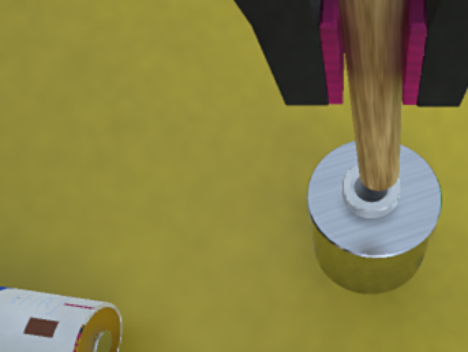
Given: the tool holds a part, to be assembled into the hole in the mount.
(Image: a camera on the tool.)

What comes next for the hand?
Tilt the part's tail end 5 degrees right and 3 degrees farther from the camera, pivoting on its lower end. Shift the part 0.0018 m left and 0.0104 m farther from the camera. Then push it straight in.
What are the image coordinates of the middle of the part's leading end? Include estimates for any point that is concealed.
(379, 172)
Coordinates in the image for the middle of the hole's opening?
(371, 185)
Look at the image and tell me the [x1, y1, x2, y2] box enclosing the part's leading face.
[359, 155, 399, 190]
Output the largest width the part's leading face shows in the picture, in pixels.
40 px
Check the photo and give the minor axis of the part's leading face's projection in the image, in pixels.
35 px
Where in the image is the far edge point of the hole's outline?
(373, 170)
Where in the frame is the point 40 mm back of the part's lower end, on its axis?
(374, 54)
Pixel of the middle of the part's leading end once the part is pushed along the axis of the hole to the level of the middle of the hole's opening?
(374, 216)
